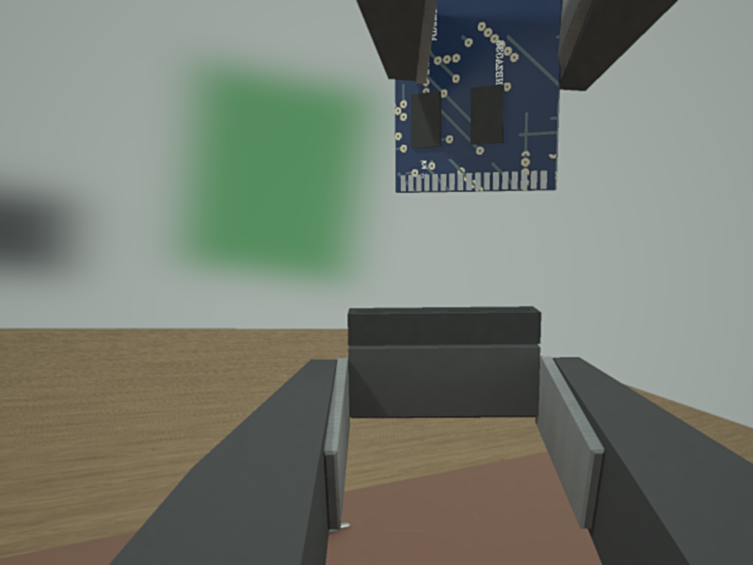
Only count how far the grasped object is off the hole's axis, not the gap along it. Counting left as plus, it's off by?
-6.0 mm

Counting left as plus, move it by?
6.0 mm

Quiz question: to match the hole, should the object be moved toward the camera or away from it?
Toward it
